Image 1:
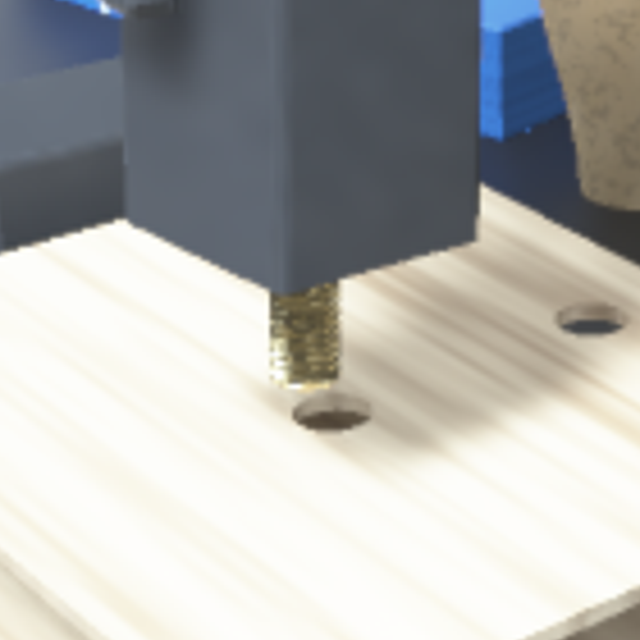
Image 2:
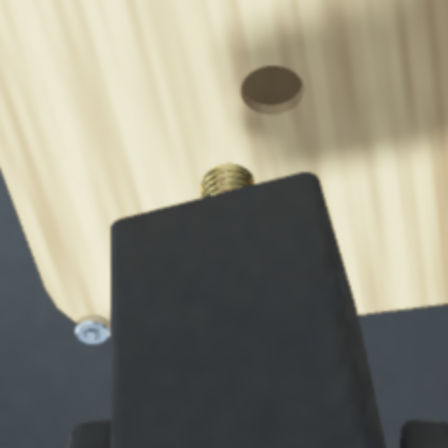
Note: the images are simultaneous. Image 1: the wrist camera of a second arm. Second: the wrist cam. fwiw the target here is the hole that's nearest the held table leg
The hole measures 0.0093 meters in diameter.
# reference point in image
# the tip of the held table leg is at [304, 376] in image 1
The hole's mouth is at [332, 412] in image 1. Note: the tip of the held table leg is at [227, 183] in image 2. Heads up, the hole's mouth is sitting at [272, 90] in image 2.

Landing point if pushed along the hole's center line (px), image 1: [309, 458]
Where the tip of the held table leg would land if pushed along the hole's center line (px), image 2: [227, 134]
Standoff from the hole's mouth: 10 mm
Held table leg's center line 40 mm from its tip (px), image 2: [254, 412]
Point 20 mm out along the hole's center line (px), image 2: [277, 186]
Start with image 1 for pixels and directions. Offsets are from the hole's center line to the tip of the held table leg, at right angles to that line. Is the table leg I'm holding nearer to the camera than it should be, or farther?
It's nearer than it should be.
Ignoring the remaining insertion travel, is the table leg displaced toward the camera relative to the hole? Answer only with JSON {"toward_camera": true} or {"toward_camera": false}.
{"toward_camera": true}
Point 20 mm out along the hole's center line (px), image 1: [323, 255]
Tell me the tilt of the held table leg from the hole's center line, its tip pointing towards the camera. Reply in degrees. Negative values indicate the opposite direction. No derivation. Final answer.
4
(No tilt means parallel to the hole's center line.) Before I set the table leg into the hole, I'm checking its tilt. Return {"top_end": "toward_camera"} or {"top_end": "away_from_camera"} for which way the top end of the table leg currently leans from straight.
{"top_end": "away_from_camera"}
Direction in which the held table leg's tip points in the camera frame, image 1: [-0.08, 0.91, 0.41]
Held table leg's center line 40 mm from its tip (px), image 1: [302, 21]
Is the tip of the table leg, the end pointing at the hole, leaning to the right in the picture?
No
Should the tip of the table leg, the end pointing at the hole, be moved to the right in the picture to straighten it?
Yes
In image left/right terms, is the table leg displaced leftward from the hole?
Yes
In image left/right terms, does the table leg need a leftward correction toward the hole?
No
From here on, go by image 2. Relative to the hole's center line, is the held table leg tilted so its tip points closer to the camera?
No
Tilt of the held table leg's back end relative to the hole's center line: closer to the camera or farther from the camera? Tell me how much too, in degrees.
Closer, 2°
